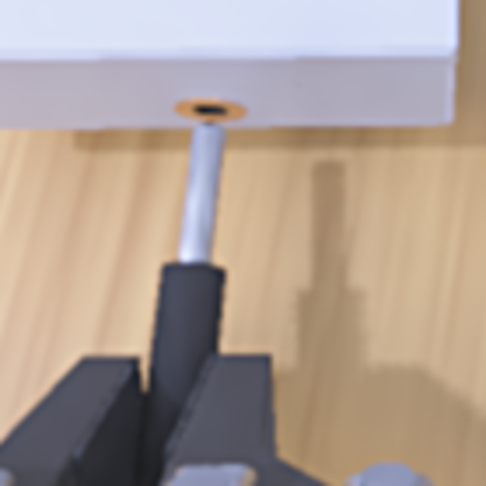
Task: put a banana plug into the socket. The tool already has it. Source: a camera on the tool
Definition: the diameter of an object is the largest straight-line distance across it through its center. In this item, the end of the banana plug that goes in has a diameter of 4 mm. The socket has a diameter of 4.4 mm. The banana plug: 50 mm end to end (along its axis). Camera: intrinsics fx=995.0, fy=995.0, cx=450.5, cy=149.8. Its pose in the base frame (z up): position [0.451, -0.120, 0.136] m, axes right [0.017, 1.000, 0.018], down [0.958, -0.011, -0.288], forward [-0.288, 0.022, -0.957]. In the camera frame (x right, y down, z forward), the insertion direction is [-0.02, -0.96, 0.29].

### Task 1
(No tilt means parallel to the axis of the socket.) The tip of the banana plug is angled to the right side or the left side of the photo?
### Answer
It is angled to the right side.
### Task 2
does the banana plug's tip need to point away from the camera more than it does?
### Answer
no
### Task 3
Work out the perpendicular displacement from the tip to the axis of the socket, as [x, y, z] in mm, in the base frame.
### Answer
[0.0, 0.0, 0.5]
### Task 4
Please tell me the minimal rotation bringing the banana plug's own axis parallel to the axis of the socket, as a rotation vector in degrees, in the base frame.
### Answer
[0, 5, 2]
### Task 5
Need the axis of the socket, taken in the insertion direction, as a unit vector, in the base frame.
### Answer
[-1.00, 0.00, 0.00]
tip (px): (210, 127)
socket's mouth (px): (210, 110)
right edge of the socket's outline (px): (228, 111)
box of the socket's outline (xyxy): [192, 104, 228, 115]
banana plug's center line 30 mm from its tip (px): (182, 373)
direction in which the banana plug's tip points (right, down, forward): [0.01, -0.93, 0.37]
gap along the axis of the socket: 2.0 mm
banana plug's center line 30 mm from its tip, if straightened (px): (196, 376)
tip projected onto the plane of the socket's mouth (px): (211, 111)
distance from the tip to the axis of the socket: 0.5 mm
